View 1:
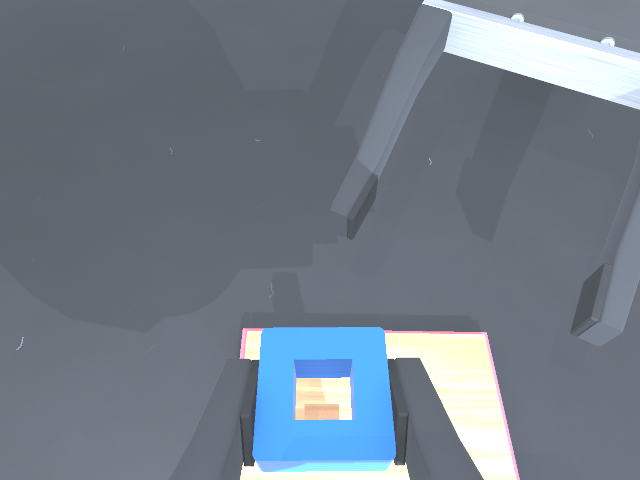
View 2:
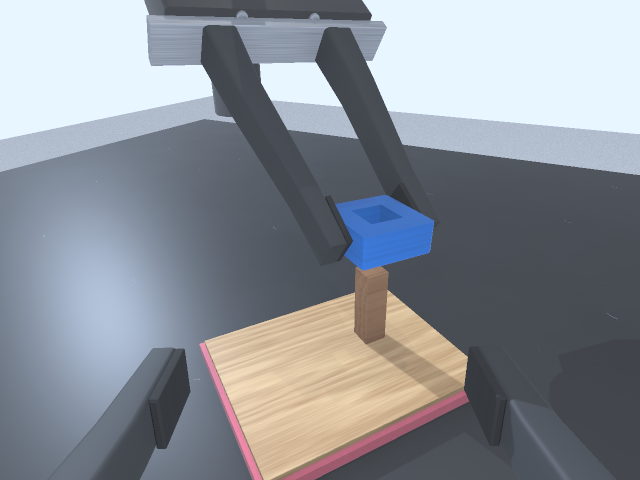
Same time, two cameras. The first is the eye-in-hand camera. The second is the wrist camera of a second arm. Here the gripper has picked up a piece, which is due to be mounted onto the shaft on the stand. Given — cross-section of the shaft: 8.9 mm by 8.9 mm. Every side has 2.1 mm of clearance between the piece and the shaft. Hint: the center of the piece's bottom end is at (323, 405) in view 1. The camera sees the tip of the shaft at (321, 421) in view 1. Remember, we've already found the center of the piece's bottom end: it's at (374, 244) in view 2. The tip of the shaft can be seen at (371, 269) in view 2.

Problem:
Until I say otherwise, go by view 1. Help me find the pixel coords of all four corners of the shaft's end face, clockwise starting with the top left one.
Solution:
(304, 403), (338, 404), (339, 440), (304, 440)
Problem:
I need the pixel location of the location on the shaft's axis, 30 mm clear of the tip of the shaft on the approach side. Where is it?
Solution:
(327, 381)
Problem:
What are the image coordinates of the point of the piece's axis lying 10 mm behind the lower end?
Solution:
(323, 391)
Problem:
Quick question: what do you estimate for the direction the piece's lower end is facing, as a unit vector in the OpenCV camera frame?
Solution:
[0.00, 0.59, 0.81]
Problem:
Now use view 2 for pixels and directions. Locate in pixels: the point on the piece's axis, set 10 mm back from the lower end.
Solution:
(376, 218)
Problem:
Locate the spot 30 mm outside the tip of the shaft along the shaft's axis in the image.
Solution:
(374, 194)
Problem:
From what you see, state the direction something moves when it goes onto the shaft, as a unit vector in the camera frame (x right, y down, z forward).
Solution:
[0.02, 0.89, 0.45]
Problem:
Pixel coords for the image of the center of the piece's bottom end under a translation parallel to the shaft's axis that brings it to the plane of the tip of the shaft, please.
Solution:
(373, 270)
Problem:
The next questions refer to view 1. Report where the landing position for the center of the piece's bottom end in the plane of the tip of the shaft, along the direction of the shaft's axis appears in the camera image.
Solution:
(321, 418)
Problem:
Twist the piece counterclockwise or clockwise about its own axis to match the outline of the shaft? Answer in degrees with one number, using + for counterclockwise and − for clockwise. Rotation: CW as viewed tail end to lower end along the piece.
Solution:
-0.5
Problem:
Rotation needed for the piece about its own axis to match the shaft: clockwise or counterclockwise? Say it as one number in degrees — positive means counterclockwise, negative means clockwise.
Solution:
-0.5
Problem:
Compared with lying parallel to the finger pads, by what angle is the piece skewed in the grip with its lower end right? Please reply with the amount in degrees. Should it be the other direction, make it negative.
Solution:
0.0
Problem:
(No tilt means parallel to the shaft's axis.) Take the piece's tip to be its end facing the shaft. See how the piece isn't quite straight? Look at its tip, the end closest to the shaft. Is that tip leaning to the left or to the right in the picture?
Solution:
Right
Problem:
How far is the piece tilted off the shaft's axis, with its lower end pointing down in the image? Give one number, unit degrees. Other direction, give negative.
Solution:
+0.3
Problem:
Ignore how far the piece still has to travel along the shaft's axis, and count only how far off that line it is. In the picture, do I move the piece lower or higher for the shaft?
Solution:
Move it lower in the picture.
